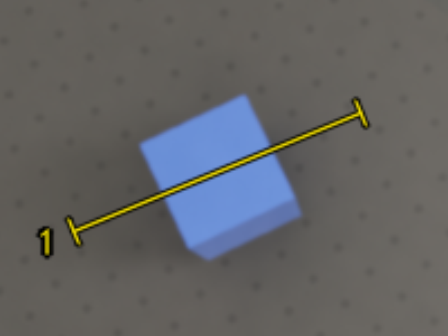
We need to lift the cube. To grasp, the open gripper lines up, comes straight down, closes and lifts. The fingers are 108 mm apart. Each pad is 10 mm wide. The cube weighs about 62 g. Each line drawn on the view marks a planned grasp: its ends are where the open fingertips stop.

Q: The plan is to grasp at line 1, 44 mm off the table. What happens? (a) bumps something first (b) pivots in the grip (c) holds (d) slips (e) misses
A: e
